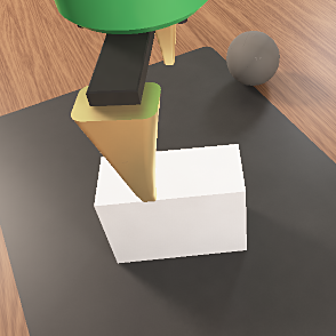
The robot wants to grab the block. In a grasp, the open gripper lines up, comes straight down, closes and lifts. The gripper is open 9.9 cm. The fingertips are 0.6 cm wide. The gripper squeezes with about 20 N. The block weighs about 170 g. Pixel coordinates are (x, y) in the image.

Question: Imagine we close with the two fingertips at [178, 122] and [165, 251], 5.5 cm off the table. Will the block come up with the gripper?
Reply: Yes
